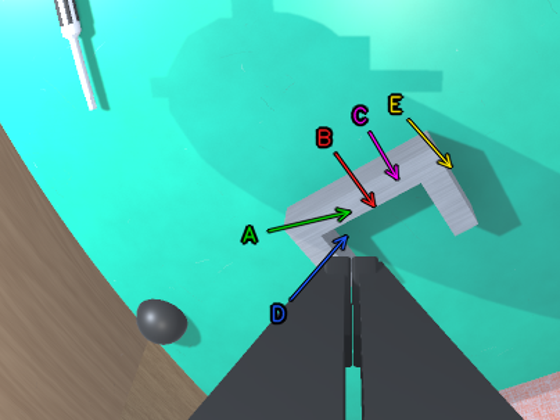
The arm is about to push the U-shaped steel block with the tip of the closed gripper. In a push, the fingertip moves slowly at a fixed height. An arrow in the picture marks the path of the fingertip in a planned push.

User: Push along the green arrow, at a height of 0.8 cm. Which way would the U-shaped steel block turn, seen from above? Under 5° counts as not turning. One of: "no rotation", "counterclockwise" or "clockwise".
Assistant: no rotation
